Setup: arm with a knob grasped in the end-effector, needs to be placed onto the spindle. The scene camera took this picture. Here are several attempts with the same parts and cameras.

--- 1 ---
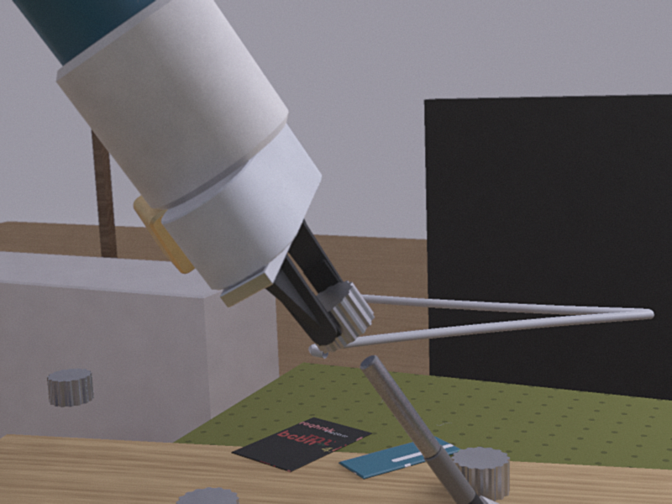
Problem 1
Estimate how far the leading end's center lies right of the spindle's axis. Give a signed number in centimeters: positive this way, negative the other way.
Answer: 0.00

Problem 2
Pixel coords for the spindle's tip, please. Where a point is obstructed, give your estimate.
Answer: x=367, y=360

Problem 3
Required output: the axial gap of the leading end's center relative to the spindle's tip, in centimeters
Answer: 1.63 cm

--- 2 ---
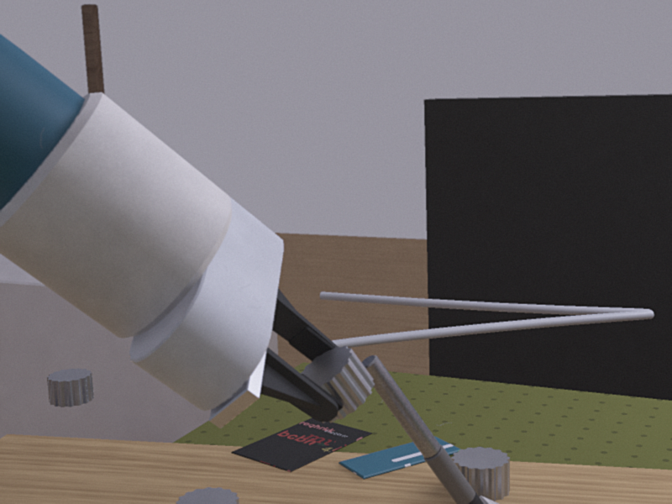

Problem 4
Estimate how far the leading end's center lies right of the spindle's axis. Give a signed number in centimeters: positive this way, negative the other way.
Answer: -1.67

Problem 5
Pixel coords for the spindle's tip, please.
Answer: x=367, y=360

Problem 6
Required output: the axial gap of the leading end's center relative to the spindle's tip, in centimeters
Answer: 0.06 cm

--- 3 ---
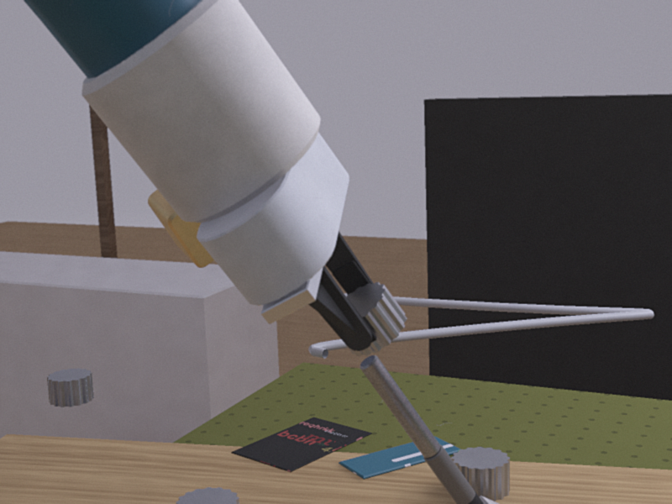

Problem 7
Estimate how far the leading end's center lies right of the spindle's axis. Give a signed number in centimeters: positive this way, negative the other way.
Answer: 1.06

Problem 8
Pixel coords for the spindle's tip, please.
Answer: x=367, y=360

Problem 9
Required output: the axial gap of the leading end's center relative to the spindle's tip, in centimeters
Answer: 0.90 cm

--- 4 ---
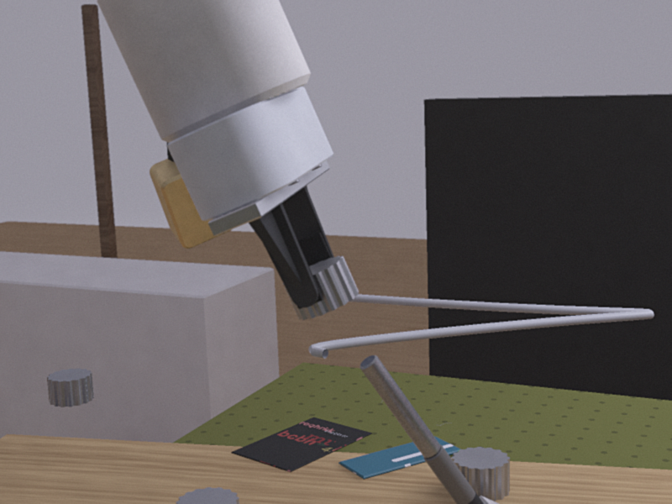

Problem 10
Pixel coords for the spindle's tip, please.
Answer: x=367, y=360

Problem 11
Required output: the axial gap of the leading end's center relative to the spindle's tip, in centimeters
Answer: 2.96 cm

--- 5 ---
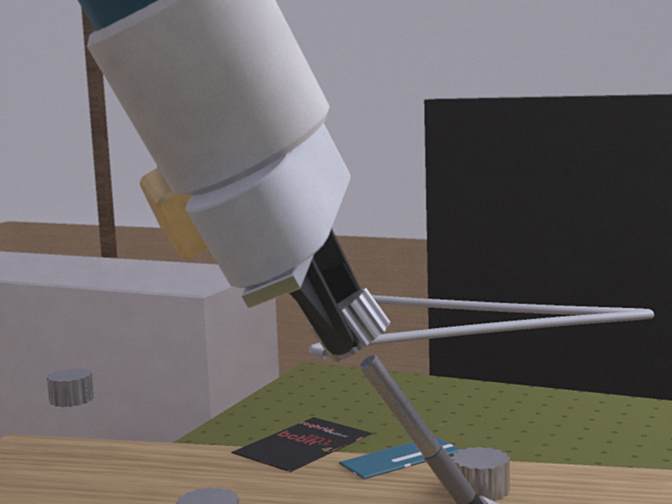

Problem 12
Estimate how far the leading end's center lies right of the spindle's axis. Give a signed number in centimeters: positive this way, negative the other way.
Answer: 0.26

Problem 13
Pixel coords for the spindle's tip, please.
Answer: x=367, y=360

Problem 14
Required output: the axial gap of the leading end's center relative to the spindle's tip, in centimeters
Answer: 1.77 cm

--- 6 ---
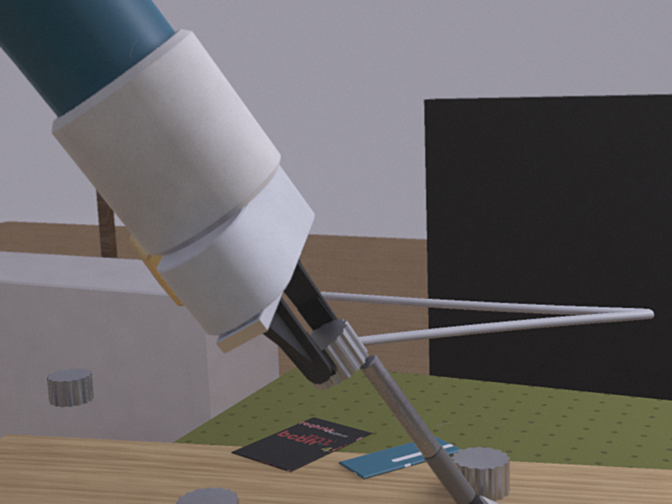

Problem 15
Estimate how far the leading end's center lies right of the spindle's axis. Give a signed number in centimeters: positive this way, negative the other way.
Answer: -1.13

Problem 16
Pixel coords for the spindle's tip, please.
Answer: x=367, y=360

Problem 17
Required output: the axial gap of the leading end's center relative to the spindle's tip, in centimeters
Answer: 0.24 cm

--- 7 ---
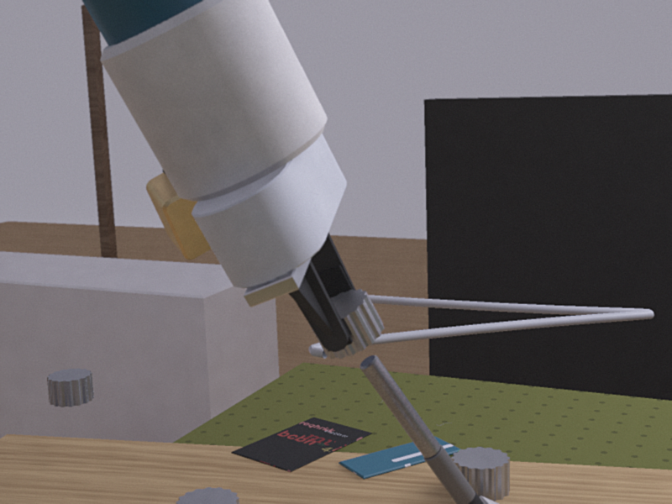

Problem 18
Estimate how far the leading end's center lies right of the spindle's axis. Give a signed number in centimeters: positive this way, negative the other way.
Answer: 0.09

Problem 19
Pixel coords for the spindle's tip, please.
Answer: x=367, y=360

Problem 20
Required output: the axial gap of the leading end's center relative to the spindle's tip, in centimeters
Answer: 1.06 cm

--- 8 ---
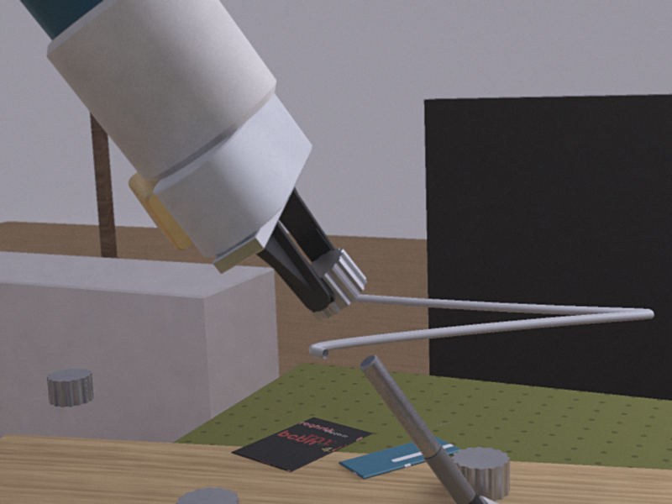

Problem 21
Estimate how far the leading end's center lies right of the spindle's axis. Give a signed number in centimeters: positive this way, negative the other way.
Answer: 0.62

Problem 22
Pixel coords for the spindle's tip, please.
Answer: x=367, y=360

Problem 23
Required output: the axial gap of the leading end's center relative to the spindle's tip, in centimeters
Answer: 2.69 cm
